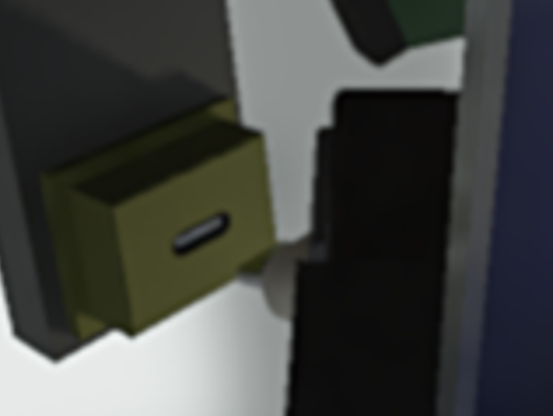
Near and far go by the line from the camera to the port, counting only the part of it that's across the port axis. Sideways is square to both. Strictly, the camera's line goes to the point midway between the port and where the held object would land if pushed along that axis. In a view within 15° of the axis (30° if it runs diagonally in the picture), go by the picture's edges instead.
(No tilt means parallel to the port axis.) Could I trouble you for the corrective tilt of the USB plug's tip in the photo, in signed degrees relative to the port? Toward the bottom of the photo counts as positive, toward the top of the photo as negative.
-7.7°
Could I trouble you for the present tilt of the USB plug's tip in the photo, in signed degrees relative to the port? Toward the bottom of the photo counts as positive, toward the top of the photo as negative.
+7.7°
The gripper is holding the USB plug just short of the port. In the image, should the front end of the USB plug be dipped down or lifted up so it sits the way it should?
up
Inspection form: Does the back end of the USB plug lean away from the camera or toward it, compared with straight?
The back end leans 8.5° toward the camera.
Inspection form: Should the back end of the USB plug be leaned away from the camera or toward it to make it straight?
The back end should be leaned 8.5° away from the camera.
